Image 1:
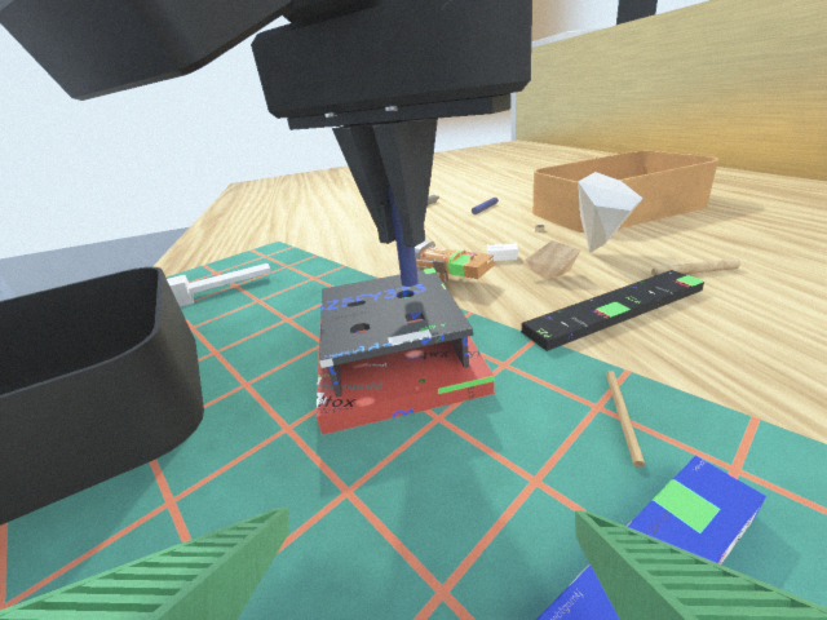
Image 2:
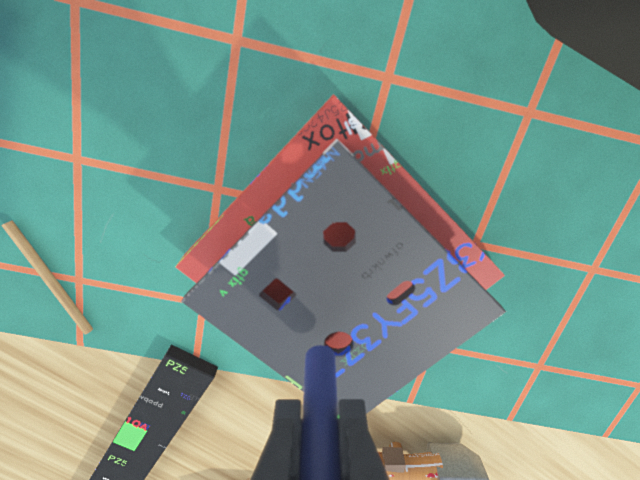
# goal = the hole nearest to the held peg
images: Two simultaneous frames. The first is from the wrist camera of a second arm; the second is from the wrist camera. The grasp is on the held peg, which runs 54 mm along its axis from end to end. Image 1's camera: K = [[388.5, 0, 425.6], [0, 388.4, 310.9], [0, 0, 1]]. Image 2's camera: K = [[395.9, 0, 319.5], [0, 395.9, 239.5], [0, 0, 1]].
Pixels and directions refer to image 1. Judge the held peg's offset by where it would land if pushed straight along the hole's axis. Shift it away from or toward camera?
Away

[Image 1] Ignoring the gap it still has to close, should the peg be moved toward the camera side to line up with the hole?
No

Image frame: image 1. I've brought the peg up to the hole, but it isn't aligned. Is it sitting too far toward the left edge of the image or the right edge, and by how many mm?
The right edge, 3.7 mm
